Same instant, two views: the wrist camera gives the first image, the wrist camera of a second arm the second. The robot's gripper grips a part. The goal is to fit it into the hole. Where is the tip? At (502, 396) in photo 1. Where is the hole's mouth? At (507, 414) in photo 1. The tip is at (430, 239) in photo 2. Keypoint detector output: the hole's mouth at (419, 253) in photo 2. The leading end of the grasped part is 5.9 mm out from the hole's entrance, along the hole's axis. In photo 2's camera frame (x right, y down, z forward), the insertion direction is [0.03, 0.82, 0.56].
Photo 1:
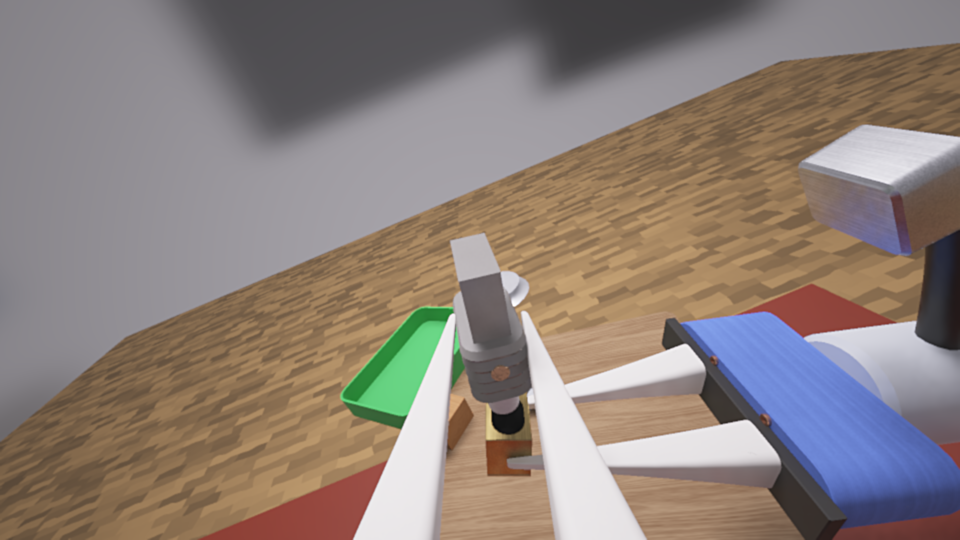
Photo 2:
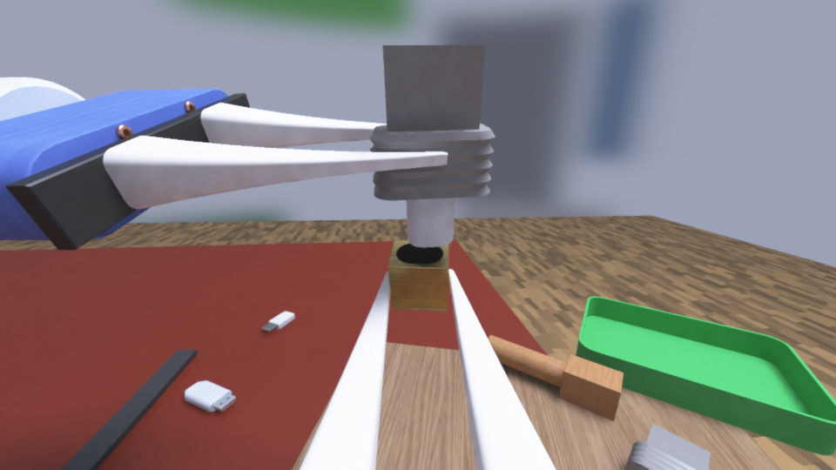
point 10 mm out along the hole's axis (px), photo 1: (507, 398)
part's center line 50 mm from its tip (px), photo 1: (483, 305)
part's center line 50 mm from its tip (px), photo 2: (431, 117)
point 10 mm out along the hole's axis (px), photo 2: (419, 234)
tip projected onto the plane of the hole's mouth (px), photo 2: (430, 250)
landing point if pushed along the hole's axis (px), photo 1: (502, 405)

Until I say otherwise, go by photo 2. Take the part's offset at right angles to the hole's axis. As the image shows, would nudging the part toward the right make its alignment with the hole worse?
Yes

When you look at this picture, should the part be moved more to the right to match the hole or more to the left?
left

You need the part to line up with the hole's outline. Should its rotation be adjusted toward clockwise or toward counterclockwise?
It should be adjusted toward clockwise.

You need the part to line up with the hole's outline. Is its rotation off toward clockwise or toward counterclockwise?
It's off toward counterclockwise.

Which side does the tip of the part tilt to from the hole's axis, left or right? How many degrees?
left, 1.1°

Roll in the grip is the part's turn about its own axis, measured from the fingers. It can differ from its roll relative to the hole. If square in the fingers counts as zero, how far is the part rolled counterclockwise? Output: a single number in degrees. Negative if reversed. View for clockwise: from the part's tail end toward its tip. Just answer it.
8.7

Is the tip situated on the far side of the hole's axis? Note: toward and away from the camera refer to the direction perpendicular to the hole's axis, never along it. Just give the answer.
yes

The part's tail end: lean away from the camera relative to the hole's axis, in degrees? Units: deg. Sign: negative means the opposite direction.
7.6

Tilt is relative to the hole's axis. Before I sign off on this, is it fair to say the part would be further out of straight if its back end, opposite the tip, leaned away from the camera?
Yes
